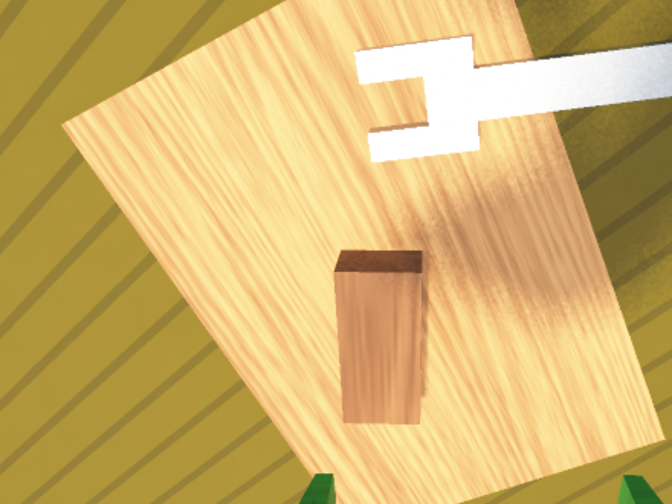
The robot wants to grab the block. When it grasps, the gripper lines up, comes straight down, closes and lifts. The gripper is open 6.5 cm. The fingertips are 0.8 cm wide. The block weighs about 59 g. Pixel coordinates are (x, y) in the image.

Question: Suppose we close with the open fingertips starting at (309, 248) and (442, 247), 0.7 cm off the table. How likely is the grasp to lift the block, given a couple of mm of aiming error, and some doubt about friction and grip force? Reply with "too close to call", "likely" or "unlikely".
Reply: too close to call
